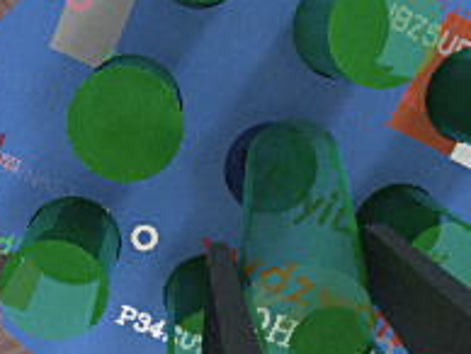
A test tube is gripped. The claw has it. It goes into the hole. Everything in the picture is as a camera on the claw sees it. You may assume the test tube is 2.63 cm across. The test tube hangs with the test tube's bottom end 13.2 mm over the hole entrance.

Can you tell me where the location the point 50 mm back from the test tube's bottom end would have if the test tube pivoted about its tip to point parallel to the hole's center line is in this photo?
[337, 209]
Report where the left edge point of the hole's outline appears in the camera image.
[224, 170]
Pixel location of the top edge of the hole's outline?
[272, 122]
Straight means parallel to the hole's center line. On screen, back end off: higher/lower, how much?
Lower, 13°
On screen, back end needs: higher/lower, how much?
Higher, 13°
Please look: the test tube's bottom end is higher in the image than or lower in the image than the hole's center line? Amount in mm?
Higher, 5 mm
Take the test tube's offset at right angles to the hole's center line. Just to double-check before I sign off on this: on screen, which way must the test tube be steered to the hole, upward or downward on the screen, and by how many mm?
Downward, 5 mm
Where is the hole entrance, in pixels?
[271, 169]
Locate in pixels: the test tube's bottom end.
[293, 162]
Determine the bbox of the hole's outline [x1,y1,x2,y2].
[224, 122, 317, 214]
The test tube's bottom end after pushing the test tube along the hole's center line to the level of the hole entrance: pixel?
[285, 153]
